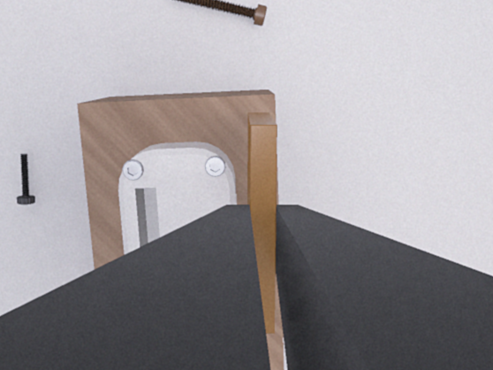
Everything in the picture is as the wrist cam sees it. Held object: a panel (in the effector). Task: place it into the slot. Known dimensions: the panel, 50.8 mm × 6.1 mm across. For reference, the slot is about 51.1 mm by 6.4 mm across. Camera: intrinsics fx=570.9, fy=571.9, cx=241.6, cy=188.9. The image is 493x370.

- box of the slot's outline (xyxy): [134, 187, 168, 344]
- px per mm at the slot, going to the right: 3.2

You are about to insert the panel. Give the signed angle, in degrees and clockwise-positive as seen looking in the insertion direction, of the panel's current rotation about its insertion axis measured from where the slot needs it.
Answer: +3°
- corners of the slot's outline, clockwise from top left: (134,188), (156,187), (168,344), (148,344)
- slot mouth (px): (152,268)
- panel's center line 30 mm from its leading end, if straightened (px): (261,225)
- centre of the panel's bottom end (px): (257,198)
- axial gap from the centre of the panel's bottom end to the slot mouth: 2.7 mm

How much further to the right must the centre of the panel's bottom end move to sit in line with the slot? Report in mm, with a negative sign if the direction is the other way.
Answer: -26.6

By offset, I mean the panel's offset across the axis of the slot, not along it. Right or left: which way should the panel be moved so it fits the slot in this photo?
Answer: left
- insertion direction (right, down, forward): [0.00, -0.21, 0.98]

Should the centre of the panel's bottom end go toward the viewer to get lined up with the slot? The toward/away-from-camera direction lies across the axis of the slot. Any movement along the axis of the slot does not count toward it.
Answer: no

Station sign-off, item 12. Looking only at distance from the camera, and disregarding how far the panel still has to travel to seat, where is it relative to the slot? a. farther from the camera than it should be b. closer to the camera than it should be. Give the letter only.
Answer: b

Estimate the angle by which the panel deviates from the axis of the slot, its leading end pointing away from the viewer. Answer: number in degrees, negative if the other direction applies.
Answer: 0

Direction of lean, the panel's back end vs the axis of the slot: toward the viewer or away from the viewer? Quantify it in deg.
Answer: 0°

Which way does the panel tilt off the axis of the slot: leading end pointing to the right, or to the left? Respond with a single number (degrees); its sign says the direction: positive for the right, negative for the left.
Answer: 0
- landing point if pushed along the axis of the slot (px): (257,196)
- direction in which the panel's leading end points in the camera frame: [-0.01, -0.21, 0.98]
